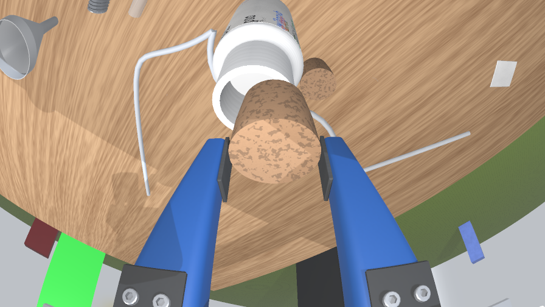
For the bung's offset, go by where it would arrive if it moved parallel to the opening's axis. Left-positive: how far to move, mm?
8.7 mm

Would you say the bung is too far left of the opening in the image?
No

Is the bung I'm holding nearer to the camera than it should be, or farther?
It's nearer than it should be.

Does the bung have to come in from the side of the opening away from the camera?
No

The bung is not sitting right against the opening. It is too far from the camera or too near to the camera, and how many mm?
Too near to the camera, by 1.5 mm.
